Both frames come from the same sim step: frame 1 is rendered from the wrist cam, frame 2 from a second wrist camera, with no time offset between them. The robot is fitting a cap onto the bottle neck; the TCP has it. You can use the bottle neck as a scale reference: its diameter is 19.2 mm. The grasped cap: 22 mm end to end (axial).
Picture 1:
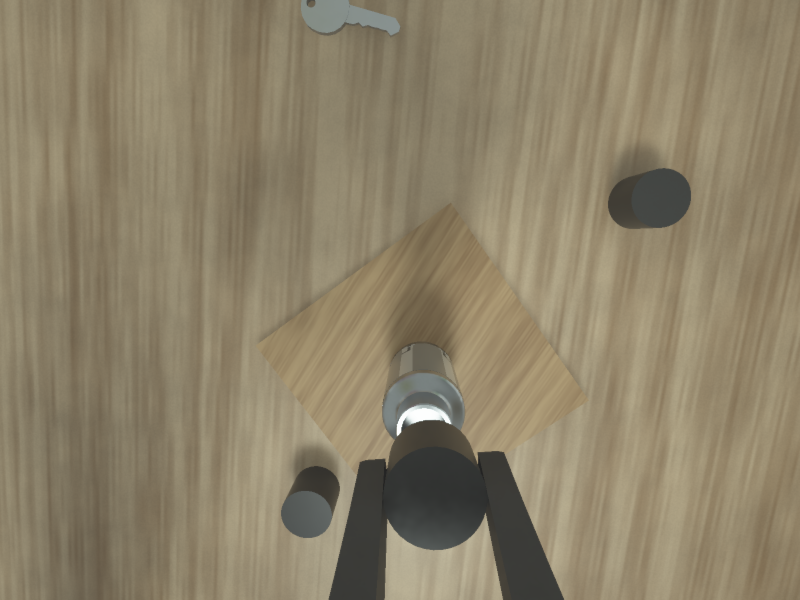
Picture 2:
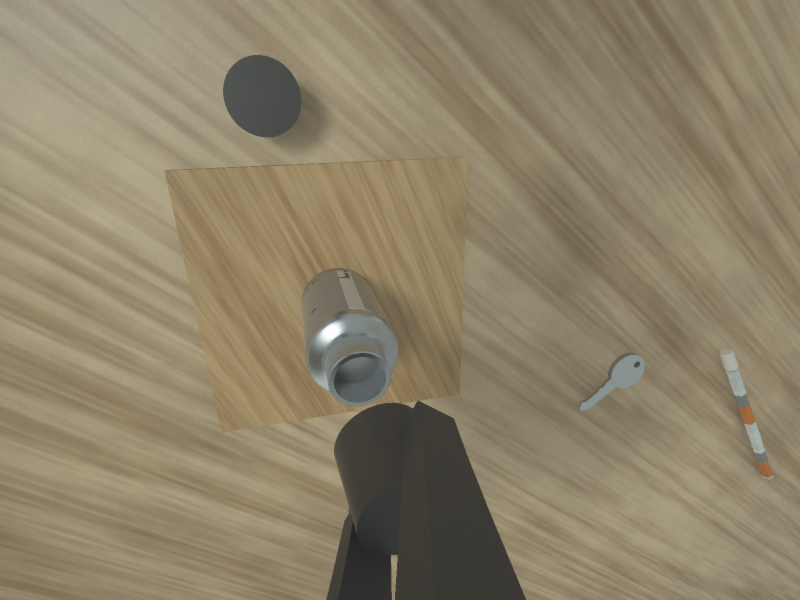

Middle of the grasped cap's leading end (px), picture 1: (431,461)
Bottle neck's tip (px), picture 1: (424,431)
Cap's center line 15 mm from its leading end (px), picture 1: (433,484)
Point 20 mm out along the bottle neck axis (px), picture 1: (425,461)
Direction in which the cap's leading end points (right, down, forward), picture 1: [0.03, -0.01, 1.00]
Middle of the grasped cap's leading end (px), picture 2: (380,440)
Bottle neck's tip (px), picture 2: (360,380)
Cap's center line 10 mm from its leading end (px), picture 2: (393,470)
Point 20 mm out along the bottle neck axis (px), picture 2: (371,421)
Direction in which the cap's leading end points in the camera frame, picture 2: [-0.33, -0.42, 0.85]
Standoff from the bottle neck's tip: 24.9 mm
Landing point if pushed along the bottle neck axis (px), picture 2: (364,387)
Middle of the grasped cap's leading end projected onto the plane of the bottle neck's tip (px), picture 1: (428,424)

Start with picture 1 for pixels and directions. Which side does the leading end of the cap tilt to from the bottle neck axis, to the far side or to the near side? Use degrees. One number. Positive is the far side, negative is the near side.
7

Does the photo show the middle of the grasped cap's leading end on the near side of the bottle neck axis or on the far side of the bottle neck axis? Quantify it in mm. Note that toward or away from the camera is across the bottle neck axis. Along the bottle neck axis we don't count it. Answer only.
Near side, 2.4 mm
